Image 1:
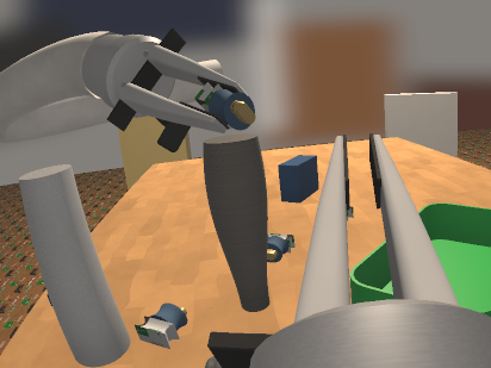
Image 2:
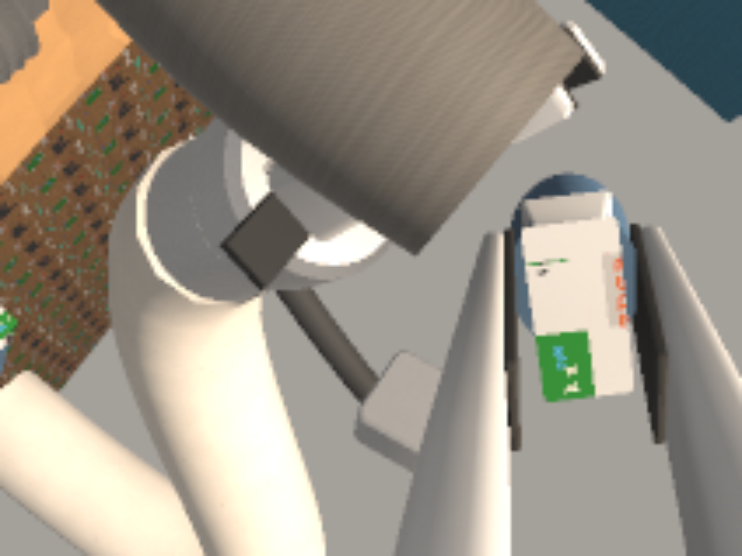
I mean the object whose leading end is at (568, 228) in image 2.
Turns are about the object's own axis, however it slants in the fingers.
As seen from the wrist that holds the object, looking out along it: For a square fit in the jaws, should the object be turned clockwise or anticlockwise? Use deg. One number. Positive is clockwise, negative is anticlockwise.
+5.0
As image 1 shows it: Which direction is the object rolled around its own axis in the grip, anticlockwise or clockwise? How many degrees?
5.0° clockwise
